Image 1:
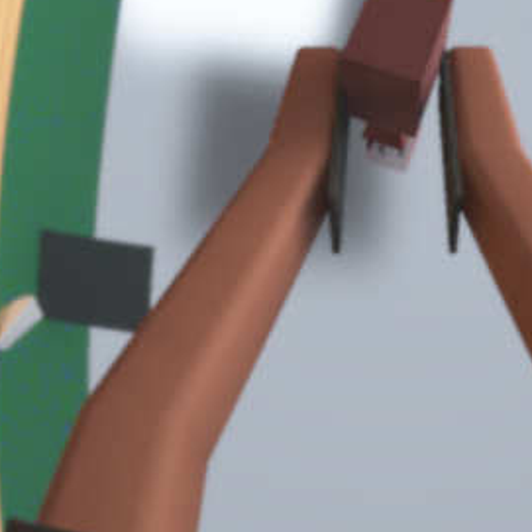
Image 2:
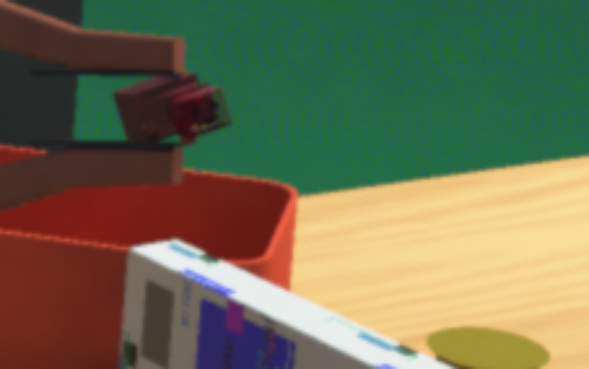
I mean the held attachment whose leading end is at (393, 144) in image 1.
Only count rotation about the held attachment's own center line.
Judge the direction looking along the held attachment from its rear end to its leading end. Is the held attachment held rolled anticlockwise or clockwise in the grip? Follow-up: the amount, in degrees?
19° clockwise
